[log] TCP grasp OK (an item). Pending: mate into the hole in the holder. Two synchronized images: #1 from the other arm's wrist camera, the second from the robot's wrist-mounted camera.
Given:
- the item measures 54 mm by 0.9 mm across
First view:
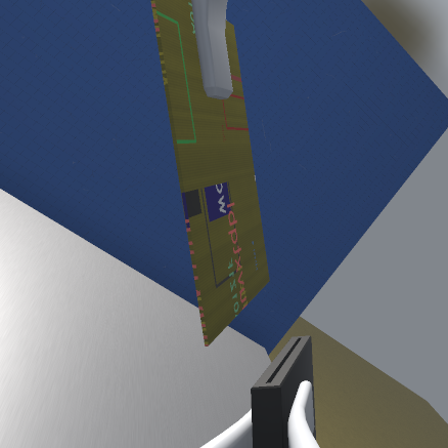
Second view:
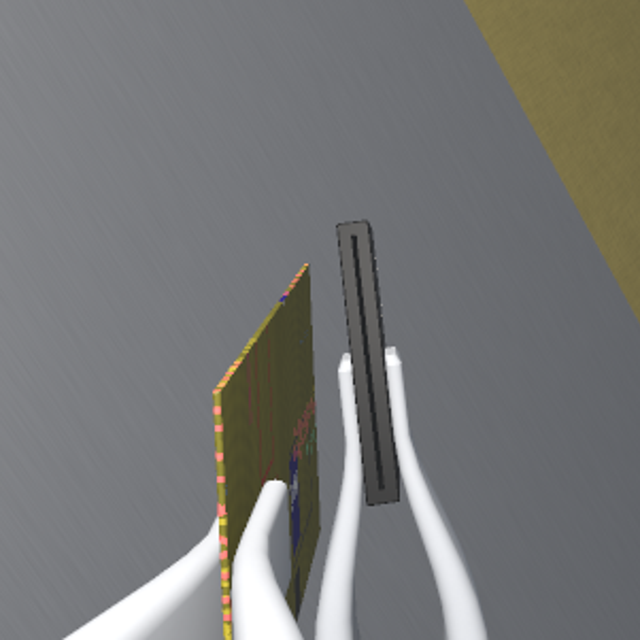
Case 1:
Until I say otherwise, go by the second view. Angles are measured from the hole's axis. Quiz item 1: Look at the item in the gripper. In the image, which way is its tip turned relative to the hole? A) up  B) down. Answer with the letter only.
A
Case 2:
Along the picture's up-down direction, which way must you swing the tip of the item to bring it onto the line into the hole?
Downward
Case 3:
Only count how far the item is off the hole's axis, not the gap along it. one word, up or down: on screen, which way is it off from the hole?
down
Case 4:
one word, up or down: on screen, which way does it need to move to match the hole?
up
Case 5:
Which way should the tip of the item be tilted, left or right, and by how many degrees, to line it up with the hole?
Left, 2 degrees
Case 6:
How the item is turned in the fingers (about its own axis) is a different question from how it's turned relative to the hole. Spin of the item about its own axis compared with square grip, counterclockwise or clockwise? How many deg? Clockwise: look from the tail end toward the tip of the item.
0 deg
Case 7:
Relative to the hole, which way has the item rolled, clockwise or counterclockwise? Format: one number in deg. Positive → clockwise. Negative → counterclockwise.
5
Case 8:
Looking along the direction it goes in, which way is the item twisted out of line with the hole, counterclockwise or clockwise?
It's twisted 5° clockwise out of line.
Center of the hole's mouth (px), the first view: (287, 356)
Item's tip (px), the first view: (243, 308)
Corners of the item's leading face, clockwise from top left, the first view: (266, 282), (268, 282), (210, 344), (207, 344)
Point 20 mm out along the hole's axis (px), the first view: (284, 287)
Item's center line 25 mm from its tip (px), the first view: (230, 222)
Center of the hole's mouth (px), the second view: (367, 360)
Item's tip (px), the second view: (312, 396)
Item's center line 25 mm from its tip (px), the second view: (296, 440)
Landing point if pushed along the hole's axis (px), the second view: (318, 389)
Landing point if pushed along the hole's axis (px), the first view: (245, 362)
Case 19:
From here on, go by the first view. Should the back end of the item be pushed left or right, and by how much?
Right, 6°
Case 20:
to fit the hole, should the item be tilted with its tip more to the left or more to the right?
left
